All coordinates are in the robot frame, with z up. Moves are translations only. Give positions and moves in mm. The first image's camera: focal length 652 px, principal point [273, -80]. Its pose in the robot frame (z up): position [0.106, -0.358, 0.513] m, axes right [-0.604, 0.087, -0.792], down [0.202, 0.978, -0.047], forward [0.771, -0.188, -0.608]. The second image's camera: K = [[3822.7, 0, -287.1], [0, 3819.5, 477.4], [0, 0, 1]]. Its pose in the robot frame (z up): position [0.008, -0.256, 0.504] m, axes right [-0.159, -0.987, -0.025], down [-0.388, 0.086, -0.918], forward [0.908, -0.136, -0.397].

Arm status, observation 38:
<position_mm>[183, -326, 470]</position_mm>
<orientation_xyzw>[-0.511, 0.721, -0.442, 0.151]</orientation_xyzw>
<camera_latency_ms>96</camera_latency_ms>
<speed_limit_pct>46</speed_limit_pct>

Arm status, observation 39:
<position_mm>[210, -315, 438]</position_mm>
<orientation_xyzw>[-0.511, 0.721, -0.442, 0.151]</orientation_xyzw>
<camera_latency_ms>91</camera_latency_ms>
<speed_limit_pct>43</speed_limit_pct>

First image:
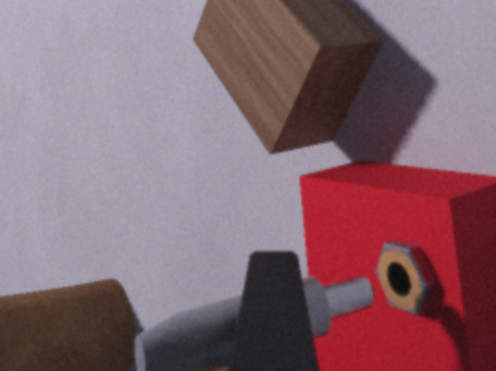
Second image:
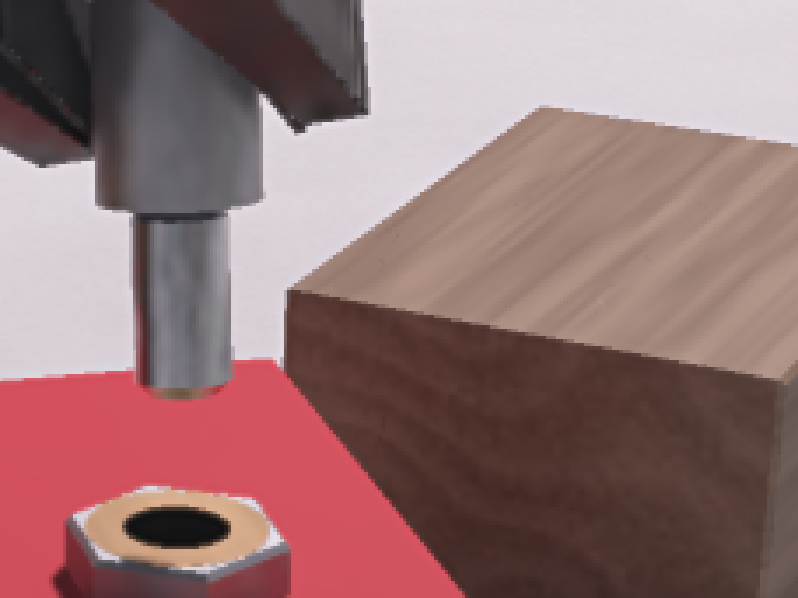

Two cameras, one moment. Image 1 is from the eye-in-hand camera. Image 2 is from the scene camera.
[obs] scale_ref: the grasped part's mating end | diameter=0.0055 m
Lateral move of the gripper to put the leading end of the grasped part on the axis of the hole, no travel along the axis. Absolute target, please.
[210, -315, 438]
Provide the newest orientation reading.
[-0.511, 0.721, -0.442, 0.151]
